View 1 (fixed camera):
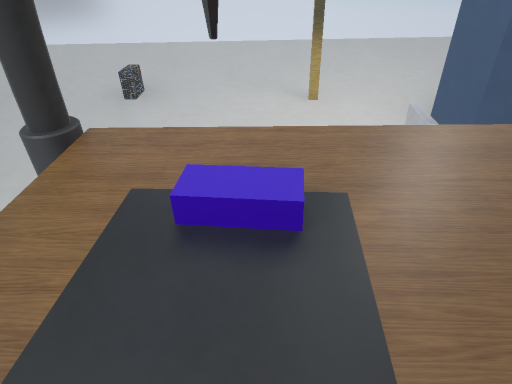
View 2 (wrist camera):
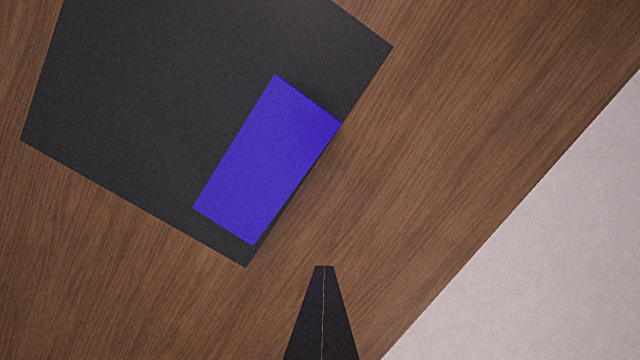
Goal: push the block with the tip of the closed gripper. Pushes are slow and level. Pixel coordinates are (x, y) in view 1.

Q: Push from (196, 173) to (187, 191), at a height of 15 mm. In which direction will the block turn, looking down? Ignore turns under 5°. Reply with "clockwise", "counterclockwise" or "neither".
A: counterclockwise
